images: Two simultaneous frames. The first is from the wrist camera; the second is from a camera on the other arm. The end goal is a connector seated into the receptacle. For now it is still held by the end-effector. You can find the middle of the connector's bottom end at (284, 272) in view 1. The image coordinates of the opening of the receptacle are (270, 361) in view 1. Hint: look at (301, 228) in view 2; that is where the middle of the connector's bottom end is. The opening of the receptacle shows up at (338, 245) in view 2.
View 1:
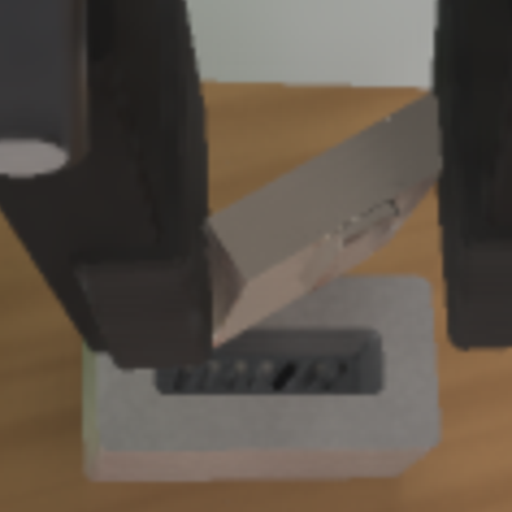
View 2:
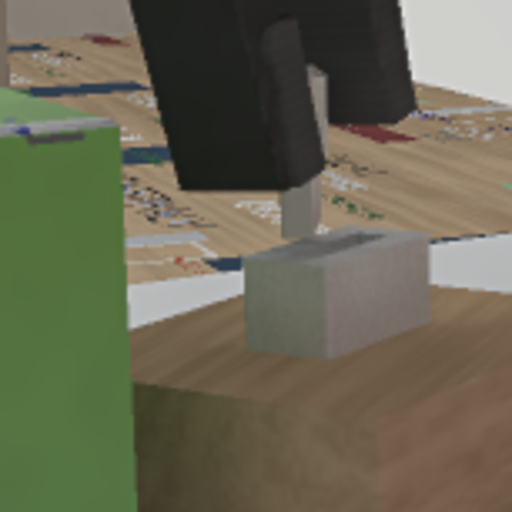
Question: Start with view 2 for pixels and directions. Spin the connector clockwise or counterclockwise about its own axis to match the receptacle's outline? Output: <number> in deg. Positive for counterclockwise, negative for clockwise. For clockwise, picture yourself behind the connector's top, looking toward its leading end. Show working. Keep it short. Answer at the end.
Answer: Across its leading end, its midline runs from (285, 228) to (318, 227)
Matched to the receptacle, that would run from (288, 226) to (315, 229)
So it's rolled about 31° counterclockwise
So: -31
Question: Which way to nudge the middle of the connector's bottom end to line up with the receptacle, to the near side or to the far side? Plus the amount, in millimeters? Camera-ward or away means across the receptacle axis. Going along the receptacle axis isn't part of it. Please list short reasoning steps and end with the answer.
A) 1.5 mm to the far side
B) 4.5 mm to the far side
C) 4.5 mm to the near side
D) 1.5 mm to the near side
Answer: View 2: leading end at (301, 228), receptacle at (338, 245)
View 1: leading end at (284, 272), receptacle at (270, 361)
Let g be the gap along the axis, d the offset away from view 2's camera, and s the offset to the right in view 2
s ≈ -4.8 mm
In view 2 it looks 2.4 mm out along the axis: 0.98 g + 0.19 d = 2.4
In view 1 it looks 6.0 mm out along the axis: 0.29 g + 0.91 d - 0.3 s = 6.0
Solving: g = 1.6 mm, d = 4.5 mm
So: C
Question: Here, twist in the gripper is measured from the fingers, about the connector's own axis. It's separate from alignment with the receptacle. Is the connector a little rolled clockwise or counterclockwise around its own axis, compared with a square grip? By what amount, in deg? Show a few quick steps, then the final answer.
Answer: Across its leading end, its midline runs from (285, 228) to (318, 227)
Square in the fingers, that would run from (288, 227) to (315, 229)
So it's rolled about 31° counterclockwise
So: Counterclockwise, 31°
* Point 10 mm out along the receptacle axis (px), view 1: (294, 327)
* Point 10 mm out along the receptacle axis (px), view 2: (336, 171)
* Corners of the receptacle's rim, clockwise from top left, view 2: (284, 254), (357, 232), (389, 235), (317, 258)
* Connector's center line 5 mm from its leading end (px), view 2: (300, 192)
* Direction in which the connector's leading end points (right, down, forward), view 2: [0.04, 0.98, 0.18]
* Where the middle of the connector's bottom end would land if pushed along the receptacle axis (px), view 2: (302, 239)
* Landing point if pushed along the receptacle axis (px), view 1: (280, 278)
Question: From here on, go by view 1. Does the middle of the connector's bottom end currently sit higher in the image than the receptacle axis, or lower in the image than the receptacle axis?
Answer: Higher
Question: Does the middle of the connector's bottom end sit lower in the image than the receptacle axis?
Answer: No
